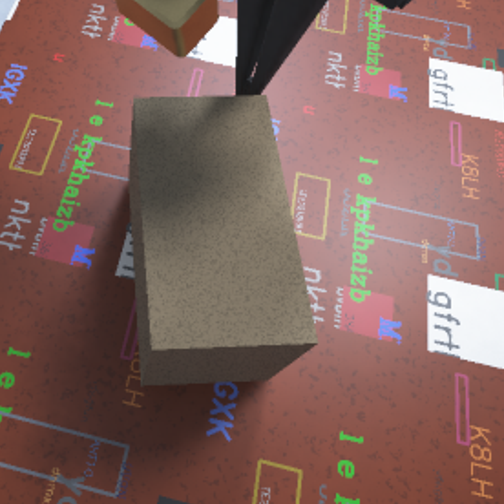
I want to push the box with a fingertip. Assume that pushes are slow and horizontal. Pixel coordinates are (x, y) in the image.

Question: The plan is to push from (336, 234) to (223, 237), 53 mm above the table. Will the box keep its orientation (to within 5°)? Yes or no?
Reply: Yes
